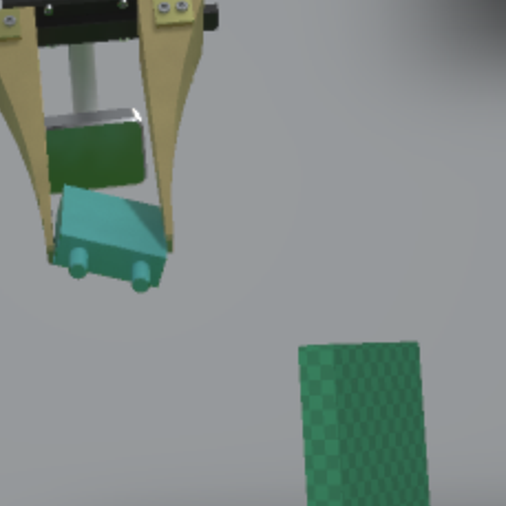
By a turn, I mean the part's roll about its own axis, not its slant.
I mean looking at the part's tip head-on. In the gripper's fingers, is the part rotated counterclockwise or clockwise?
clockwise
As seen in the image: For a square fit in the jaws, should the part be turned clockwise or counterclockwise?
counterclockwise
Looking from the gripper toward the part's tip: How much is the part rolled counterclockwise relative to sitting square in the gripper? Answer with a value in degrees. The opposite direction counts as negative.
18.1
